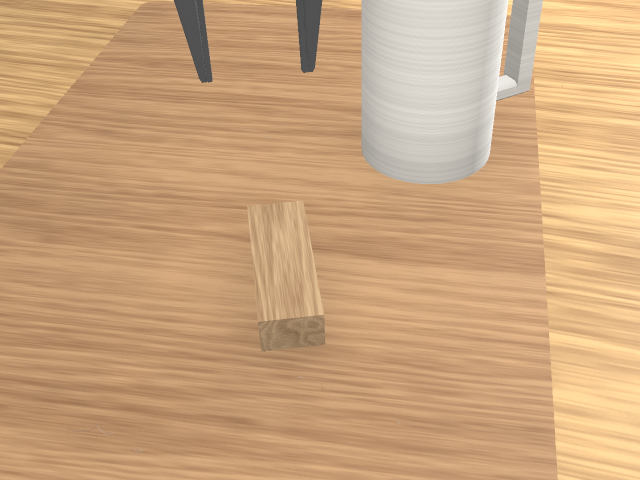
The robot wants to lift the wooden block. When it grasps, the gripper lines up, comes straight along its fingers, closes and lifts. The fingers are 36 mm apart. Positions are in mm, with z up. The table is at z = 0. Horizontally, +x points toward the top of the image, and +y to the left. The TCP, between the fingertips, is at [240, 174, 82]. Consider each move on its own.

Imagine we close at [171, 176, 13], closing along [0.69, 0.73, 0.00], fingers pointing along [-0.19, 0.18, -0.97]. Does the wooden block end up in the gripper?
No.

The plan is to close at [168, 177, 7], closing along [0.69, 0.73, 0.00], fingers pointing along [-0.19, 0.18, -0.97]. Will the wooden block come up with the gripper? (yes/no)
no

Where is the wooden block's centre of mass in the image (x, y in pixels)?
[283, 270]

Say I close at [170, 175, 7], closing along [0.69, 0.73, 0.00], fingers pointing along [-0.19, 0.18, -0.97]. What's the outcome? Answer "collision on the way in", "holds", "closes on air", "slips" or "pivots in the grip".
slips

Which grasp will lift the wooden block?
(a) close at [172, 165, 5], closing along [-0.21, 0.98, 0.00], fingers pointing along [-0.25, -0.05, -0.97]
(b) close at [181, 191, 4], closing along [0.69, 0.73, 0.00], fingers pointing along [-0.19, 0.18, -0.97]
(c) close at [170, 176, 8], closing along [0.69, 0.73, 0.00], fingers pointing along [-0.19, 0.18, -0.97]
(a)

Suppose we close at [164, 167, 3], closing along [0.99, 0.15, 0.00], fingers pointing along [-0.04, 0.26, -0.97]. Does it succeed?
No.

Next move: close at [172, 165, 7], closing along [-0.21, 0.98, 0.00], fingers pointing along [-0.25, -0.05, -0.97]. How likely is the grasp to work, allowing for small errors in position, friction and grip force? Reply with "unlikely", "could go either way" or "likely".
likely

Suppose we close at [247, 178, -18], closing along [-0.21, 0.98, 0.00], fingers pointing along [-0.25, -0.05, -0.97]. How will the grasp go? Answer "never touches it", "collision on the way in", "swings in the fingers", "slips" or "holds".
collision on the way in

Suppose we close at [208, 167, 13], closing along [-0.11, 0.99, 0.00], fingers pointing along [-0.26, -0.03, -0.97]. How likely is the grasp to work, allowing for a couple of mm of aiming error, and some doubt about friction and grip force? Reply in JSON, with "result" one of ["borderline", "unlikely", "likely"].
{"result": "likely"}

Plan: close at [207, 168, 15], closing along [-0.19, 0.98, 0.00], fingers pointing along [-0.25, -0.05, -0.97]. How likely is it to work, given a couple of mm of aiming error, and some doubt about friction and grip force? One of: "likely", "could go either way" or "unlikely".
could go either way
